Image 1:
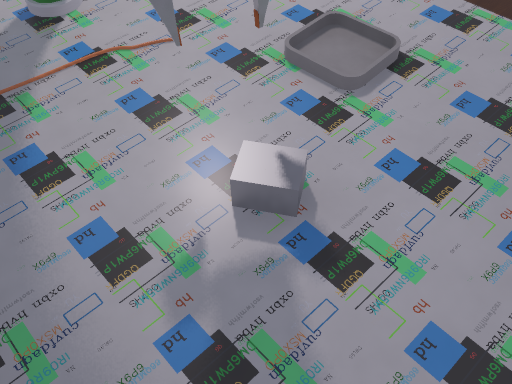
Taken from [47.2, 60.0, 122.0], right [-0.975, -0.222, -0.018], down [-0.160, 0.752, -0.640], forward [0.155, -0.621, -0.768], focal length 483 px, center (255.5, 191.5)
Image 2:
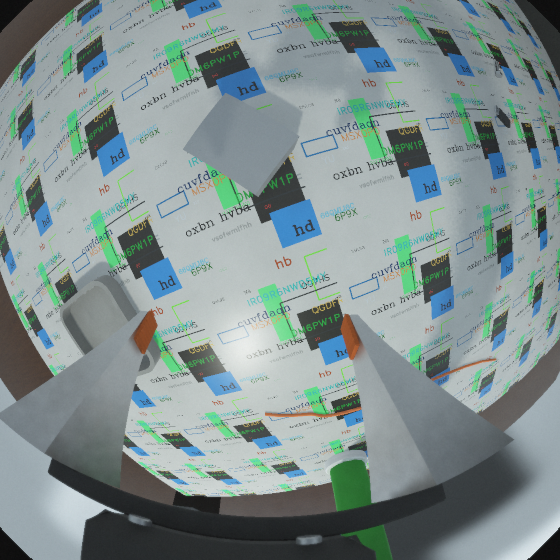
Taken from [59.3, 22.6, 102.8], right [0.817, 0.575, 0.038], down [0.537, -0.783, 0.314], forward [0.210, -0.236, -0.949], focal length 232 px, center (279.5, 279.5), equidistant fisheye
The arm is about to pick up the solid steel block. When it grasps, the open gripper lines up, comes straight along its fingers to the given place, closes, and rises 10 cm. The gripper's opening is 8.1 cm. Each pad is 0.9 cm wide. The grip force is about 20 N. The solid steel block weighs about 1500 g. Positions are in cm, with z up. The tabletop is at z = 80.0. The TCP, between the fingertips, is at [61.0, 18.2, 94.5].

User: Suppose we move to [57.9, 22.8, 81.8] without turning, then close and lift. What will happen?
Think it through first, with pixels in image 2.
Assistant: Open fingertips: [214, 195] and [304, 196]
Their height above the table: 1.8 cm
Way in: clear.
The fingers overlap it by 2.2 cm from their tips.
They meet a corner or a slope.
That's too steep for friction to hold.
Answer: It slips out as the fingers close.

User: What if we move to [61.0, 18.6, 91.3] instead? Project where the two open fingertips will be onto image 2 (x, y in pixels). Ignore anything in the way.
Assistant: [181, 287] and [330, 289]

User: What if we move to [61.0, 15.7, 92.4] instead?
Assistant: [156, 332] and [300, 337]
